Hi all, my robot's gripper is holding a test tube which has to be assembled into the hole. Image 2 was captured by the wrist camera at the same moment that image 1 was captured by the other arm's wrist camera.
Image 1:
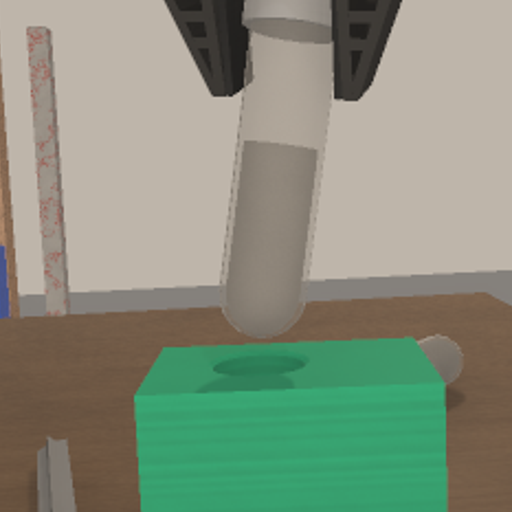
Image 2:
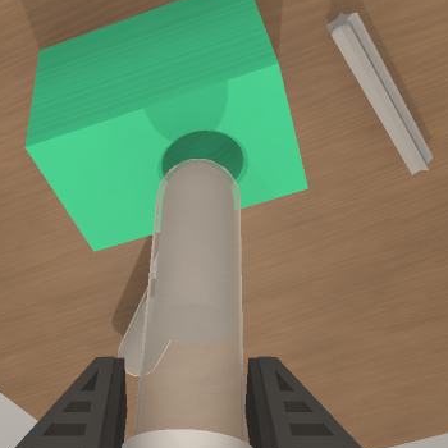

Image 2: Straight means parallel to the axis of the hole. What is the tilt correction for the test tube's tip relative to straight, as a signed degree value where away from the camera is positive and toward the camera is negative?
+5°
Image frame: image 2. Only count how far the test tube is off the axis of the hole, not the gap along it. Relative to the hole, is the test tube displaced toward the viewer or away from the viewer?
Toward the viewer
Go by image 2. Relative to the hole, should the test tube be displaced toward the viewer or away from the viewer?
Away from the viewer
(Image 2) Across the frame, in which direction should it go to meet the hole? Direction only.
right
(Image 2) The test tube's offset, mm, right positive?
-1.4 mm
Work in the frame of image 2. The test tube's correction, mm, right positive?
1.4 mm
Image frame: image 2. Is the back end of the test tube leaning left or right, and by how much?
Left, 9°
